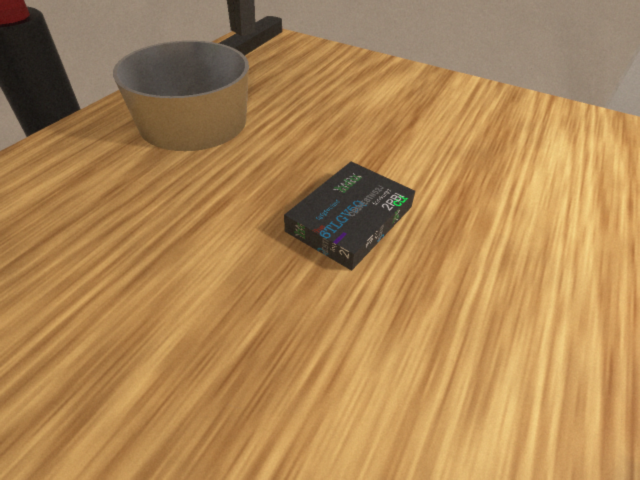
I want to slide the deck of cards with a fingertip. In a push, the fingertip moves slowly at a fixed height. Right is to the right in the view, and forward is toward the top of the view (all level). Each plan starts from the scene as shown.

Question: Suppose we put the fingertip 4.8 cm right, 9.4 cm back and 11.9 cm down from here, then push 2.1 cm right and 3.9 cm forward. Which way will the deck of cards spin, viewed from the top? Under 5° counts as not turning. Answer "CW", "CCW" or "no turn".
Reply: no turn

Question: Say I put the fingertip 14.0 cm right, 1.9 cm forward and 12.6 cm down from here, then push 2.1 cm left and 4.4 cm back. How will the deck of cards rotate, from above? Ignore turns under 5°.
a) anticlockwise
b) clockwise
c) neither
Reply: b
